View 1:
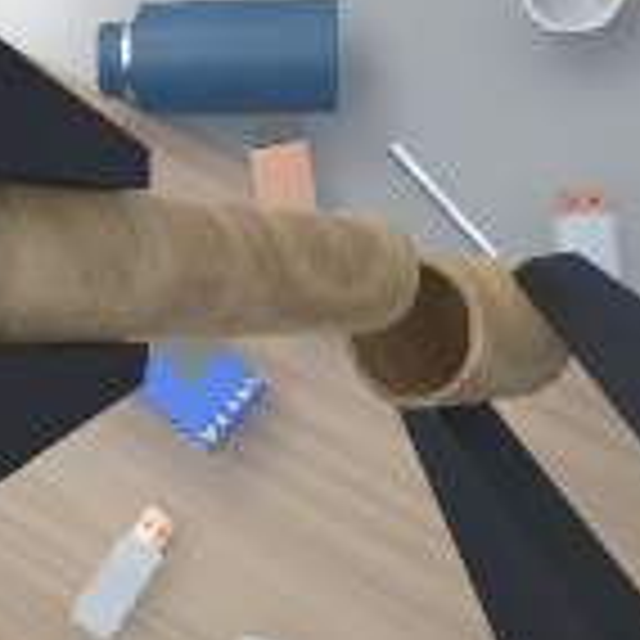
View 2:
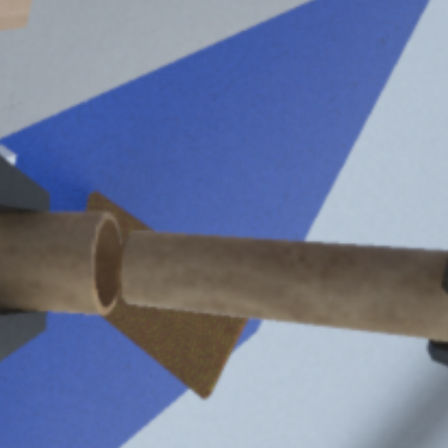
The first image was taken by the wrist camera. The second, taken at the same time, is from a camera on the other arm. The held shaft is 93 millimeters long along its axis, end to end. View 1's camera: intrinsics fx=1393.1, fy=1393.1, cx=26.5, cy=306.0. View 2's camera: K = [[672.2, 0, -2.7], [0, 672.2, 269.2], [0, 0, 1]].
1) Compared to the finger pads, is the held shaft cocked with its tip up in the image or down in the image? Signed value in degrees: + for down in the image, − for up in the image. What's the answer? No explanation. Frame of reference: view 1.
0
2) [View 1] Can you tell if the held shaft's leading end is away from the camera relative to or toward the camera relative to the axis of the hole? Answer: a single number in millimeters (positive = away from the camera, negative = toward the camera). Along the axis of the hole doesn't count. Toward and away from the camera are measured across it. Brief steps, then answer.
View 1: tip at (371, 273), hole at (409, 330)
View 2: tip at (125, 266), hole at (108, 263)
Let g be the gap along the axis, d the offset away from view 1's camera, and s the offset downward in view 1
s ≈ -8.8 mm
In view 1 it looks 5.3 mm out along the axis: 0.51 g + 0.86 d + 0.03 s = 5.3
In view 2 it looks 4.1 mm out along the axis: 0.96 g + 0.18 d - 0.23 s = 4.1
Solving: g = 1.1 mm, d = 5.8 mm
=> 5.8
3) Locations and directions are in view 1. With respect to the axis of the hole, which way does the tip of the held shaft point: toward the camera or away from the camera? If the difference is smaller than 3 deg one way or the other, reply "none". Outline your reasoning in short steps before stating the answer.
Tip at (371, 273)
50 mm back along its center line: (180, 268)
If it were straight, that would be at (159, 270)
The difference has a component of 19.8 px toward the camera
At about 5.92 px/mm, that's 19.8 / 5.92 = 3.3 mm
Its back end leans asin(3.3 / 50) = 4° that way, so its tip points away from the camera
=> Away
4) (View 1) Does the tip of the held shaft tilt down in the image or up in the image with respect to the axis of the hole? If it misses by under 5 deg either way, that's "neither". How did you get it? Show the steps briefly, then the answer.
Tip at (371, 273)
50 mm back along its center line: (180, 268)
If it were straight, that would be at (159, 270)
The difference has a component of 1.4 px up in the image
At about 7.73 px/mm, that's 1.4 / 7.73 = 0.2 mm
Its back end leans asin(0.2 / 50) = 0° that way
=> neither
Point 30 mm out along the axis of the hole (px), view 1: (293, 334)
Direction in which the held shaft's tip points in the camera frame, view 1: [0.67, 0.00, 0.74]
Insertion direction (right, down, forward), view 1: [0.72, -0.01, 0.69]
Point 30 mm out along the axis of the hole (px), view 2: (245, 267)
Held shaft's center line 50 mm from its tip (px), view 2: (354, 287)
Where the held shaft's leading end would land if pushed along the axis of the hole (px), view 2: (121, 266)
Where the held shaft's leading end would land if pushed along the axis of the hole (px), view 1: (375, 273)
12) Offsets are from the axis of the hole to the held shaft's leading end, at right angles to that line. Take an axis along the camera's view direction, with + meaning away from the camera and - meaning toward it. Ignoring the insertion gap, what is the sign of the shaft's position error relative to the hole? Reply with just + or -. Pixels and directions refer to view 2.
+
